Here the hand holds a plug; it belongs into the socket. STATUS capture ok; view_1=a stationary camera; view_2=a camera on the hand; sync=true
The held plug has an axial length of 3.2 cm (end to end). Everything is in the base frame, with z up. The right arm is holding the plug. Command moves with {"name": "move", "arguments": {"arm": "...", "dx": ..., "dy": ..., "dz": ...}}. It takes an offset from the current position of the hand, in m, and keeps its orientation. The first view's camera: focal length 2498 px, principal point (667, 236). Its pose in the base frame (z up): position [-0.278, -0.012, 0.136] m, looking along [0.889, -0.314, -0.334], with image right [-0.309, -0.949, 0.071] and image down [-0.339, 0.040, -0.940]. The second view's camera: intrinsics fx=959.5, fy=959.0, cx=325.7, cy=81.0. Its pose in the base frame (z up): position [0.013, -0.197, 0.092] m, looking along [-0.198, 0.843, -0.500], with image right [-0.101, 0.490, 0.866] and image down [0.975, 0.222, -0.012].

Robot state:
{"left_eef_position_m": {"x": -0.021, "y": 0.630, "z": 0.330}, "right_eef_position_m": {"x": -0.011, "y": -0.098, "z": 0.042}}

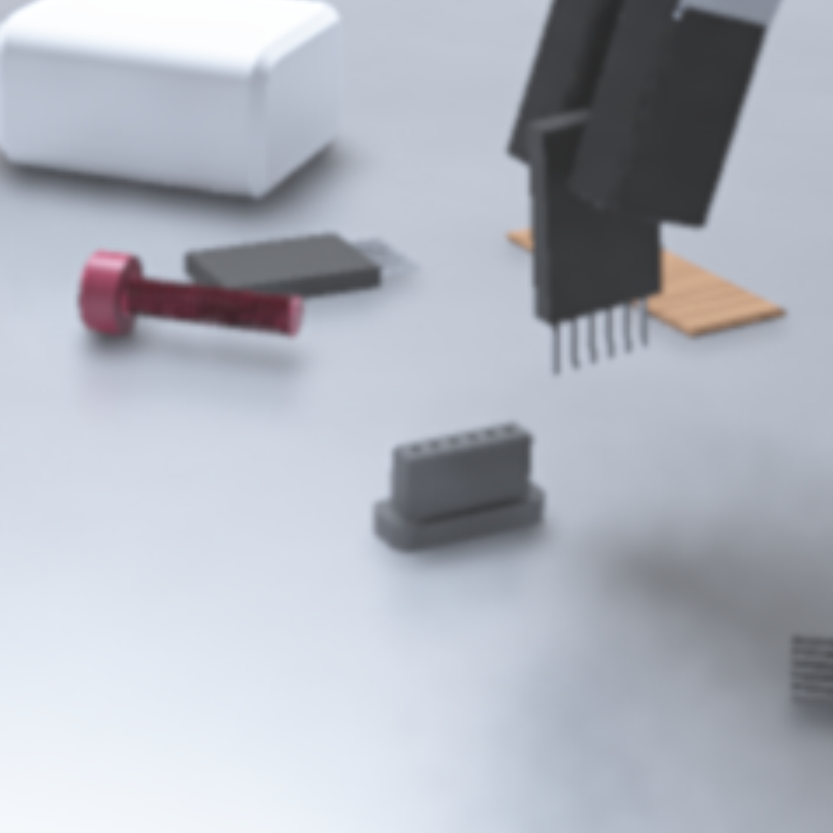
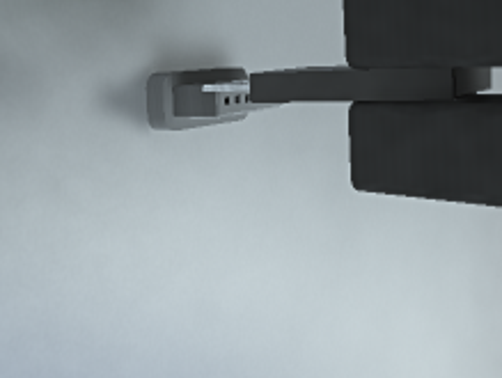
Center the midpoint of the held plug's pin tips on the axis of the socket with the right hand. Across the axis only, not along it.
{"name": "move", "arguments": {"arm": "right", "dx": -0.002, "dy": 0.017, "dz": 0.000}}
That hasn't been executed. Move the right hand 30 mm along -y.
{"name": "move", "arguments": {"arm": "right", "dx": 0.000, "dy": -0.030, "dz": 0.000}}
